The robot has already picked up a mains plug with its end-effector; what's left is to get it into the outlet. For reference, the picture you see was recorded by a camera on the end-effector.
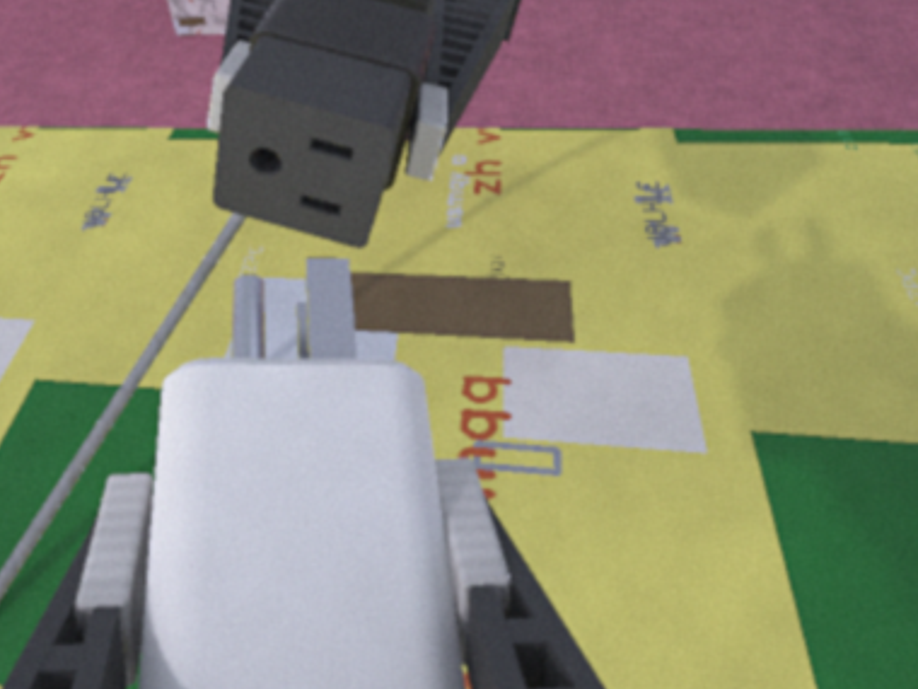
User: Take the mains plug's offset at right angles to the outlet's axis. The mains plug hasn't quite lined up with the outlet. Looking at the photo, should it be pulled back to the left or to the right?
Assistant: It should be pulled back to the left.

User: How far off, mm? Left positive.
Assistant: -5.8 mm

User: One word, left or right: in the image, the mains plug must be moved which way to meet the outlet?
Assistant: left

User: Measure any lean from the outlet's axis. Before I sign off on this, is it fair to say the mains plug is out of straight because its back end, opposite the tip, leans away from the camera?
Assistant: Yes

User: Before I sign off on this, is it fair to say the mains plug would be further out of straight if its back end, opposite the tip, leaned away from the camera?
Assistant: Yes

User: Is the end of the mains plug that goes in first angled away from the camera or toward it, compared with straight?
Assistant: toward

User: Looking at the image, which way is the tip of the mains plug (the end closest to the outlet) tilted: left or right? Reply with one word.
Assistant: left

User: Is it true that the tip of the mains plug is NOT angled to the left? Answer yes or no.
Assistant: no

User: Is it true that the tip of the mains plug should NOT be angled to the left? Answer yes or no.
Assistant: yes
